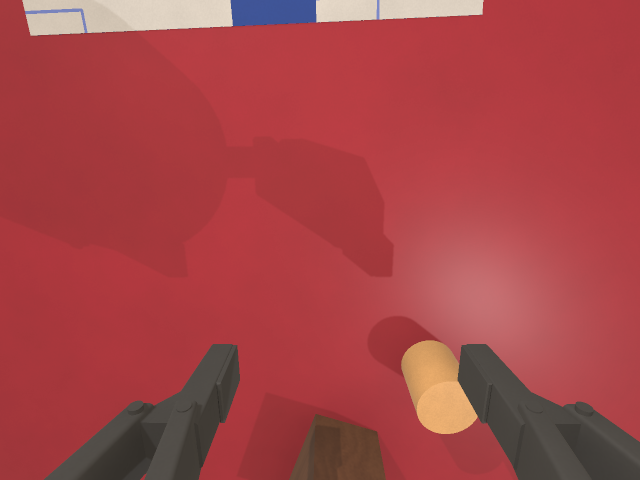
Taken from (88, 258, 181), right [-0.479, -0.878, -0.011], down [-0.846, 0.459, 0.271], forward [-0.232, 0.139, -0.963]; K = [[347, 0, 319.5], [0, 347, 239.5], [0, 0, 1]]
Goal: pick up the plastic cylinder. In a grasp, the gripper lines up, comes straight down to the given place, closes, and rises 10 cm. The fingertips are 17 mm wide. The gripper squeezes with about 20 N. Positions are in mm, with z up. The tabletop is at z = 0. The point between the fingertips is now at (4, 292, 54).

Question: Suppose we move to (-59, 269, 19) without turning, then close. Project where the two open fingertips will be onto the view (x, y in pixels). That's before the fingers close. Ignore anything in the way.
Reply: (350, 393) and (518, 393)

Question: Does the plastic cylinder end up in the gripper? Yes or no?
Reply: Yes
